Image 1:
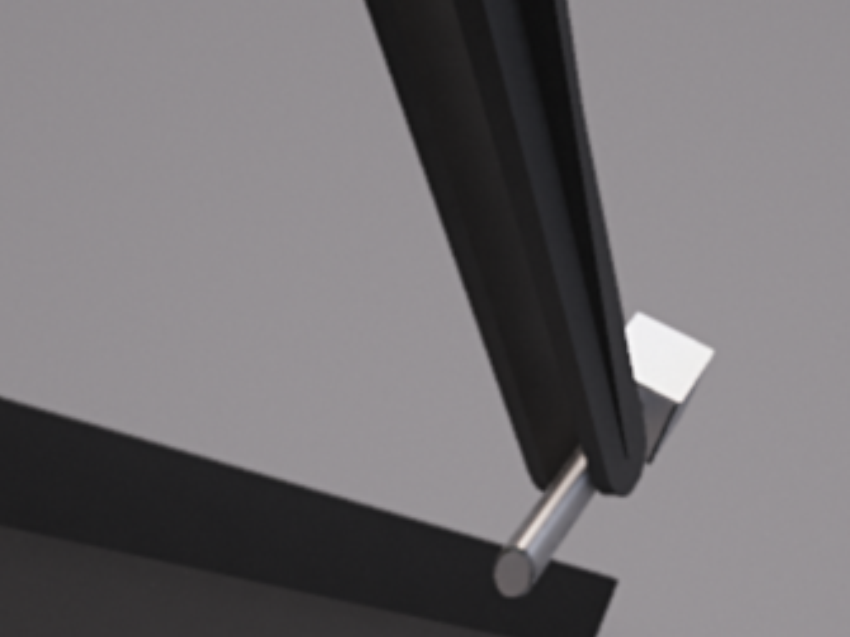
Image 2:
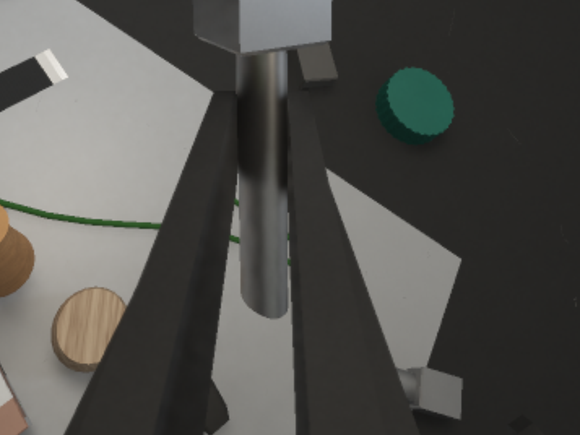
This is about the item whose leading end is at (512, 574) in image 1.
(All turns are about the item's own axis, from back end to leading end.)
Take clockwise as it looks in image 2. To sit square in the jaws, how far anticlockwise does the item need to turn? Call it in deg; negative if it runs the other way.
-31.6
